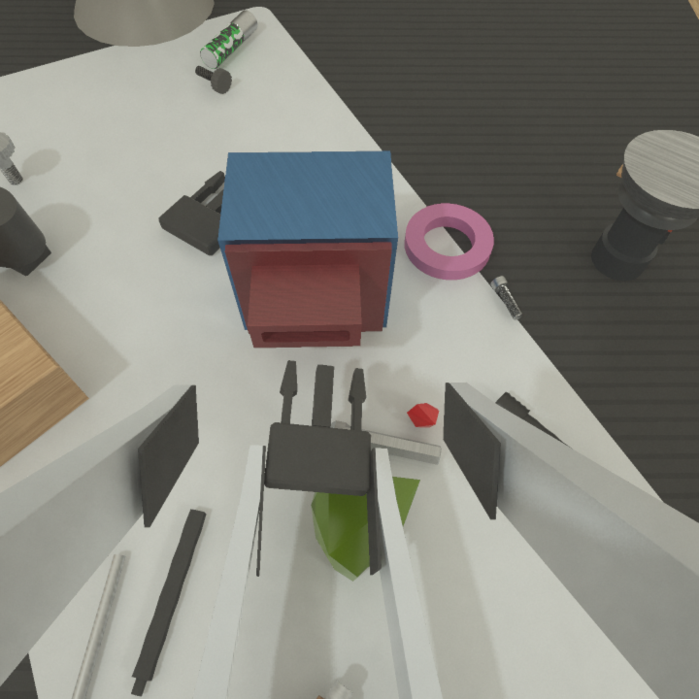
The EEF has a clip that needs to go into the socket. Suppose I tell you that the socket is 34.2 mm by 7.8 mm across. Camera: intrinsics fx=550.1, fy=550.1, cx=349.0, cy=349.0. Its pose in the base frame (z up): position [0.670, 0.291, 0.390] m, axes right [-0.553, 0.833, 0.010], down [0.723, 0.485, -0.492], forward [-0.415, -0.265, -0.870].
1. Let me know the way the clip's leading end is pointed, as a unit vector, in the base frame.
[-0.85, -0.52, 0.00]
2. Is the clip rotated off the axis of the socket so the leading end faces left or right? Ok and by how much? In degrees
right, 4°
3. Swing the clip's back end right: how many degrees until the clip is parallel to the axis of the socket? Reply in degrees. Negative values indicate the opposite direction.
4
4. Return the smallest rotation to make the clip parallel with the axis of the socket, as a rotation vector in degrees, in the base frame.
[0, 0, 4]
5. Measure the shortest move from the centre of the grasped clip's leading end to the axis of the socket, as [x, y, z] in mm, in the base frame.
[4.1, -5.9, 4.8]
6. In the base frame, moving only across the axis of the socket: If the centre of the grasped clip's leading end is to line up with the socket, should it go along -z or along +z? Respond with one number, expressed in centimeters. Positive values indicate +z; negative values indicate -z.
0.48
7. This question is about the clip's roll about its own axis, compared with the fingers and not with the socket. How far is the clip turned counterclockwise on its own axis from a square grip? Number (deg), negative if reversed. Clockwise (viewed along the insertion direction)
-1
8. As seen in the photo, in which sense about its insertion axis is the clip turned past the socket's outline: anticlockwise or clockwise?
clockwise
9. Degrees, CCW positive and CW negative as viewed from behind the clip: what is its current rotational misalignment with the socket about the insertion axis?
-9°
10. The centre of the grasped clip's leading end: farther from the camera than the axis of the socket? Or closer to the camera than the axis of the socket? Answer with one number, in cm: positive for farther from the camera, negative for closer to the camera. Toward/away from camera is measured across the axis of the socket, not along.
0.44
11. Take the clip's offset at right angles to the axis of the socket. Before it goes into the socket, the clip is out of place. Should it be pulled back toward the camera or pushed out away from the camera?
Pulled back
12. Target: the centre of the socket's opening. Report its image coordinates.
(306, 336)
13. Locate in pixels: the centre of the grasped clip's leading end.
(324, 368)
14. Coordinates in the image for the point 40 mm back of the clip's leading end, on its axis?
(317, 469)
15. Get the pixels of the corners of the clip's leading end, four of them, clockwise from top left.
(287, 360), (363, 368), (360, 375), (286, 367)
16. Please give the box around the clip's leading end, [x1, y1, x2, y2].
[286, 360, 363, 375]
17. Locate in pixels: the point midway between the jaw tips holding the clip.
(317, 453)
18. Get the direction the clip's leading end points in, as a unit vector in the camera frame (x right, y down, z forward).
[0.04, -0.87, 0.49]
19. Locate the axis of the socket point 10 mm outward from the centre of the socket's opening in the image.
(305, 359)
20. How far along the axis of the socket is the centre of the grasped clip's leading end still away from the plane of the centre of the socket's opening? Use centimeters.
1.15 cm
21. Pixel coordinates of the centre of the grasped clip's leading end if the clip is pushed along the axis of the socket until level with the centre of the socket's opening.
(324, 342)
